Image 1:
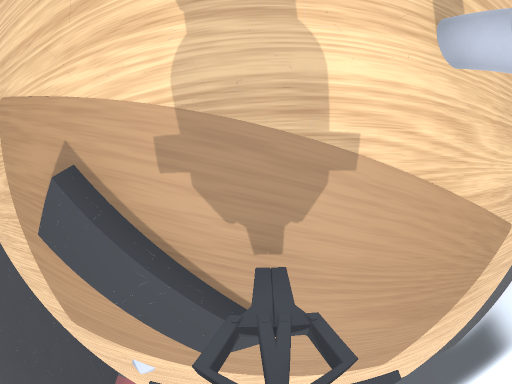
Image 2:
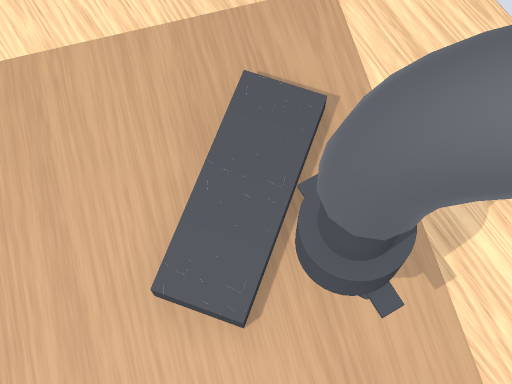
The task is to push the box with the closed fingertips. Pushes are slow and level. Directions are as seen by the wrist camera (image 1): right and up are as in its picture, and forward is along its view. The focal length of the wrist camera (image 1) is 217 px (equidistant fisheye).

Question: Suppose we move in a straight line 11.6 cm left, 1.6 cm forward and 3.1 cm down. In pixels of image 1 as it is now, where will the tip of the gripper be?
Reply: [132, 291]

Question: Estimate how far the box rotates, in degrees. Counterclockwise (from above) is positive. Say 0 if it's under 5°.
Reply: 0
